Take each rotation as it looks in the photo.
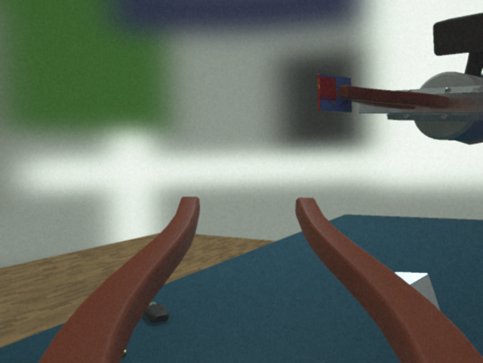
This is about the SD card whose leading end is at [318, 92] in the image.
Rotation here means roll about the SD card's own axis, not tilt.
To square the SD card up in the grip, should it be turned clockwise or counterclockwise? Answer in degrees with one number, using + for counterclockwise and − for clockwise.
-8
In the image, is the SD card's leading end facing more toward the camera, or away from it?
Toward
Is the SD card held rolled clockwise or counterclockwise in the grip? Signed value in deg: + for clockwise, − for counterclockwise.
-8
